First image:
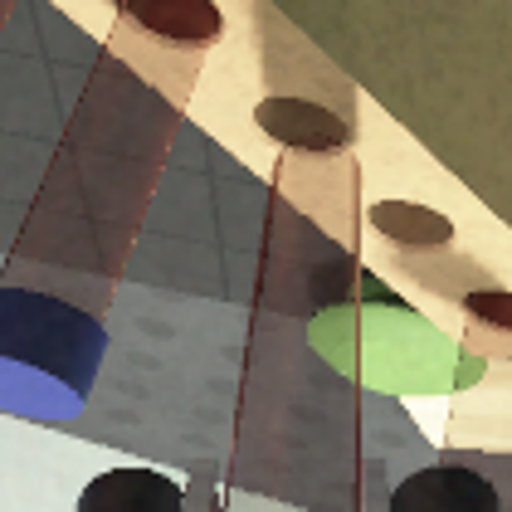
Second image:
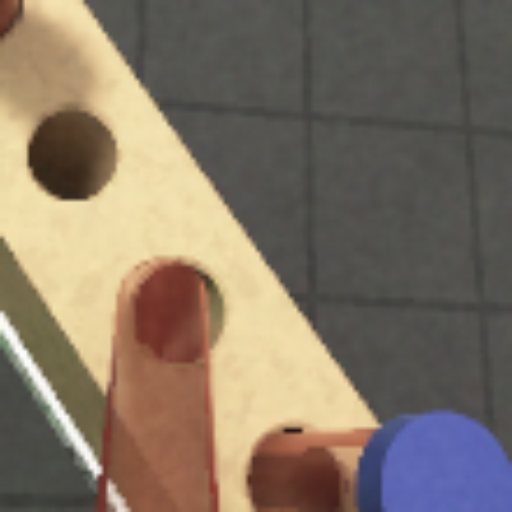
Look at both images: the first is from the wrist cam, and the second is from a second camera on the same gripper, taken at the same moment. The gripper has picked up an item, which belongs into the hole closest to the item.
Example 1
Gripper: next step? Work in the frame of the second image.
Tilt the item's tail end 11° to the right and 33° toward the top of the picture, pivoting on its tip. Shift the item 4.3 mm to the right and 1.2 mm toward the bottom of the picture. Then slide it straight in.
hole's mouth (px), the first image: (298, 128)
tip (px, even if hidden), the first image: (316, 174)
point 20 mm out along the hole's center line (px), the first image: (260, 253)
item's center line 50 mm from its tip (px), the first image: (300, 393)
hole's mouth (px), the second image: (181, 312)
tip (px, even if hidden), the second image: (162, 298)
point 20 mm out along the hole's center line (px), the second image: (216, 297)
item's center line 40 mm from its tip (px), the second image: (158, 469)
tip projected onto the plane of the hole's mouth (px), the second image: (153, 302)
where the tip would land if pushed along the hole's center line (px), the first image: (327, 138)
